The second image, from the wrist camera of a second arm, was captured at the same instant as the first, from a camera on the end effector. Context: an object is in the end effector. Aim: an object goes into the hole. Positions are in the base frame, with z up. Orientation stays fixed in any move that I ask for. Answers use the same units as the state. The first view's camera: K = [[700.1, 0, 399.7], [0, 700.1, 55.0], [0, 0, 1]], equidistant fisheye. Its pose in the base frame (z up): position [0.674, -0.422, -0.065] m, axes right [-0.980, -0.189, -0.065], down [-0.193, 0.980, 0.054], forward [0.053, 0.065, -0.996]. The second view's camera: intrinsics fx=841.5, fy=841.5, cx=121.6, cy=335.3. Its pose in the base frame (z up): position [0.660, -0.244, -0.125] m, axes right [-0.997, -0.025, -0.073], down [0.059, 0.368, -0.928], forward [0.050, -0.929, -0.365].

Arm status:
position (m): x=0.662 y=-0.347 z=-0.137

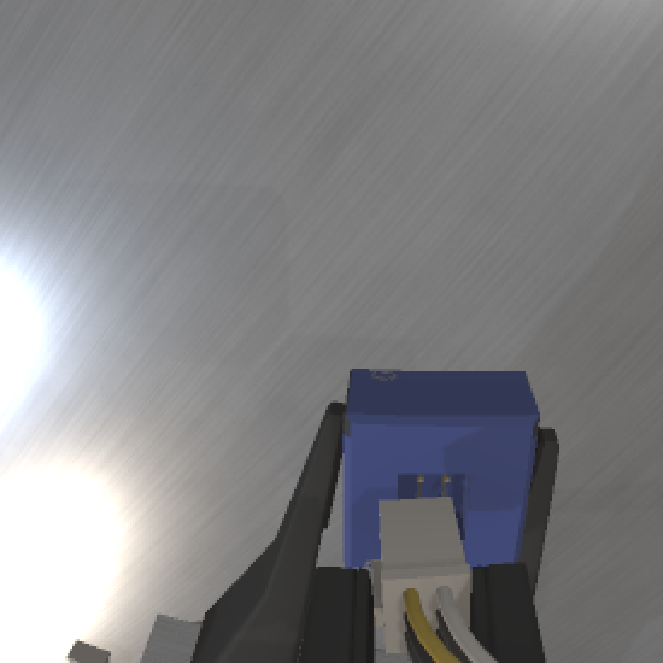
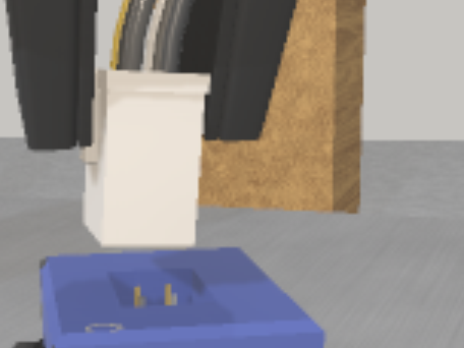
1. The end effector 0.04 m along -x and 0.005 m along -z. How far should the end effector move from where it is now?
x=-0.040 y=0.000 z=-0.005
